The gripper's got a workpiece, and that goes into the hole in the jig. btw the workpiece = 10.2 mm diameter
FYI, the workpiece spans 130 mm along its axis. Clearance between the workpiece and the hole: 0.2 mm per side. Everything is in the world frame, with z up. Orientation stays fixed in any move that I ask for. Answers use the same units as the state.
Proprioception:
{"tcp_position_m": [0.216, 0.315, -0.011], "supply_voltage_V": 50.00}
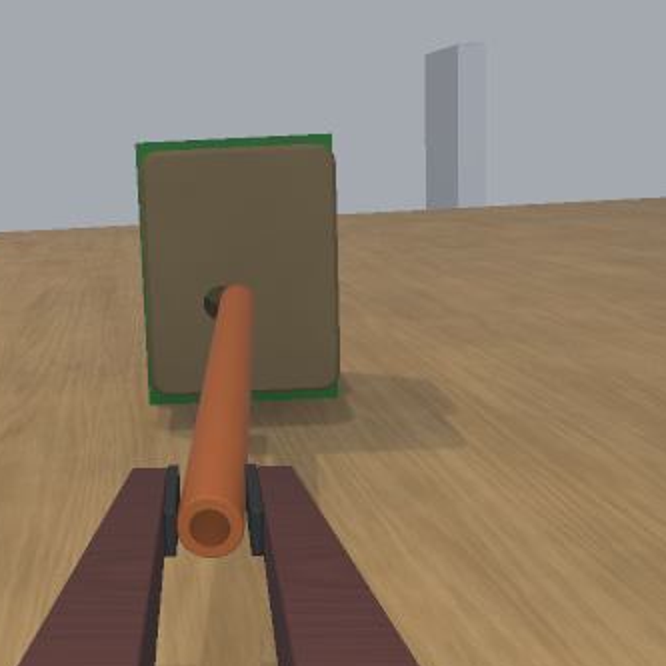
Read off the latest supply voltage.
50.00 V
